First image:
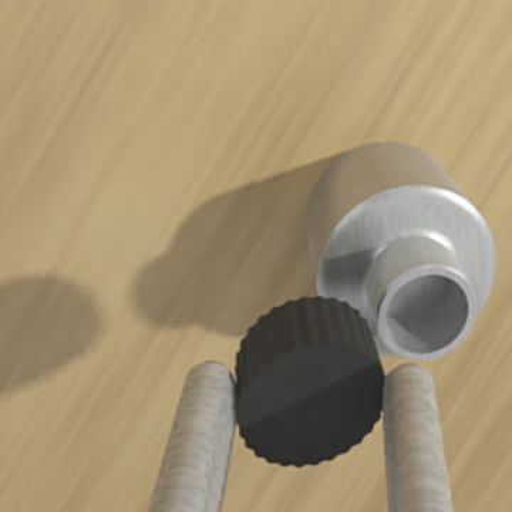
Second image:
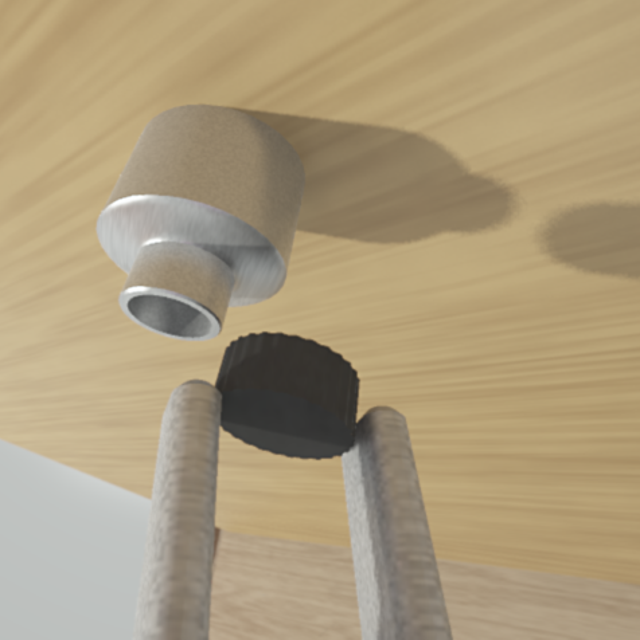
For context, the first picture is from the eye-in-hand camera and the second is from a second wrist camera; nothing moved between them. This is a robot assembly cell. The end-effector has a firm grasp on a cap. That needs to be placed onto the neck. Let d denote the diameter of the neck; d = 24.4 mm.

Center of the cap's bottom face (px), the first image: (305, 354)
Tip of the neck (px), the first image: (427, 314)
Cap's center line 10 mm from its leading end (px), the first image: (312, 396)
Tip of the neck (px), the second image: (169, 317)
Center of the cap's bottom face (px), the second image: (290, 370)
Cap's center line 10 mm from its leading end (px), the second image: (281, 416)
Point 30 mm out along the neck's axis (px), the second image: (118, 464)
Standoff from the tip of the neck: 4.2 mm
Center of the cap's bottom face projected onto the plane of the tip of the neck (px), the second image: (293, 352)
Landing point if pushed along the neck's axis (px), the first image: (303, 340)
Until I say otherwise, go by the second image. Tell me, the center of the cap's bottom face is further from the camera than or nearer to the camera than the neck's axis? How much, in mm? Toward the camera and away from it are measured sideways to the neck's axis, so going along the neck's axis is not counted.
0.9 mm further
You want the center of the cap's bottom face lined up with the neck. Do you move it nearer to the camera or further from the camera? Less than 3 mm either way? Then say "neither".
neither
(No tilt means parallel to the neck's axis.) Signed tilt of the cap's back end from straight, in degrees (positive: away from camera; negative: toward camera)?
-6.5°
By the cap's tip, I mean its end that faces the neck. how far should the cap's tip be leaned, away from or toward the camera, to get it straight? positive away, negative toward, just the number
-6.5°
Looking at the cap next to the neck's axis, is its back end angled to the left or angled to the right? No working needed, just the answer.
Left
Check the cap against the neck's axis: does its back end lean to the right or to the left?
Left
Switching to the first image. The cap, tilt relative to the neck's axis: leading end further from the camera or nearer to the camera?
Nearer
